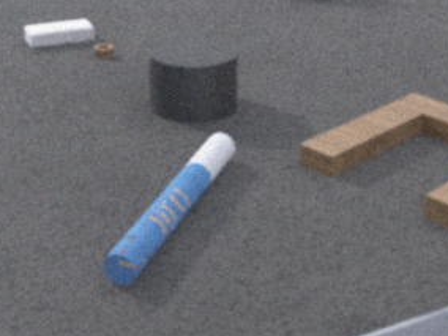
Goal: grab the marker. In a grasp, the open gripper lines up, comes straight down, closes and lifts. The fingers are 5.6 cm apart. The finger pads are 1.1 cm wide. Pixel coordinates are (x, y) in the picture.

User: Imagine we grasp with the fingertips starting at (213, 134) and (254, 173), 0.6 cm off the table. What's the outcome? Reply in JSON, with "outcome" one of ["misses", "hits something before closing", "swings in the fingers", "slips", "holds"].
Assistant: {"outcome": "slips"}
